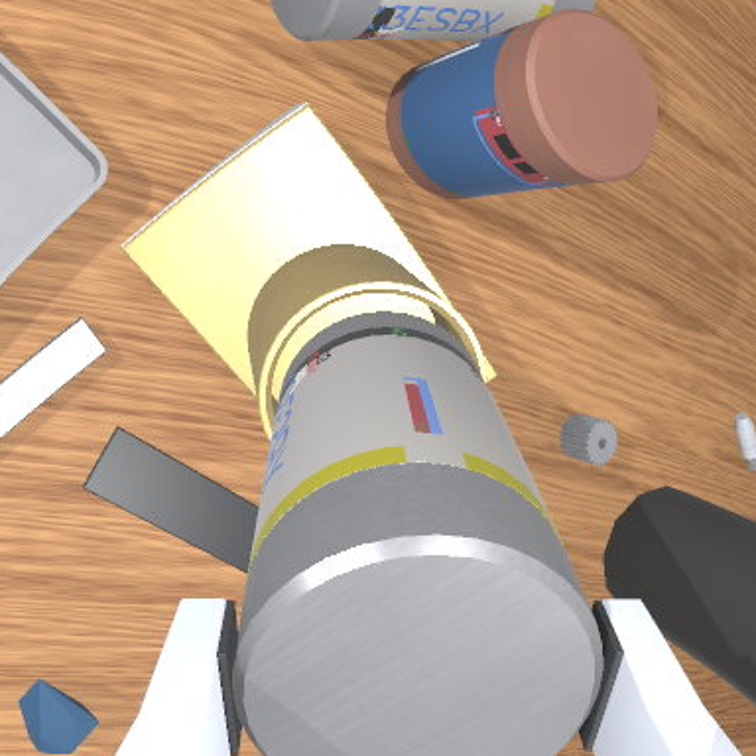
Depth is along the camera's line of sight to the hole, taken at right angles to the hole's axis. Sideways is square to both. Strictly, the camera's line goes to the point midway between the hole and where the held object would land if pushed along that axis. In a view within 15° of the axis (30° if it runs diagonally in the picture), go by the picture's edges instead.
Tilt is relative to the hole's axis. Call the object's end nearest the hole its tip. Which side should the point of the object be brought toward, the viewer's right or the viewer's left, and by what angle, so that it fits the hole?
The viewer's left, 8°
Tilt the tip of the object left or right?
Left
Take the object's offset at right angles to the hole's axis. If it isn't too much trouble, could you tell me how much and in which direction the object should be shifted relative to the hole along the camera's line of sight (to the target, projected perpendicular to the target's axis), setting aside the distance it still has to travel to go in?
2.4 mm toward the camera
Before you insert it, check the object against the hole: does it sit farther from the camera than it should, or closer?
Farther
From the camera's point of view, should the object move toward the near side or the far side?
Toward the near side.
